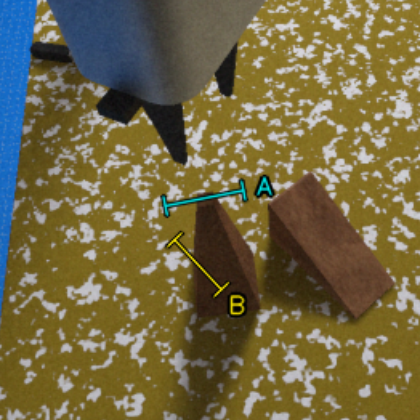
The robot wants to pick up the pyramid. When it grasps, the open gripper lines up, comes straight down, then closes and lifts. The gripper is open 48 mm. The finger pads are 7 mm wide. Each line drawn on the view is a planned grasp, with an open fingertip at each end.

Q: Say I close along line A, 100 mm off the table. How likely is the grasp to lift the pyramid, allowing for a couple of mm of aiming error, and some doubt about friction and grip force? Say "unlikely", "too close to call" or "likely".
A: unlikely
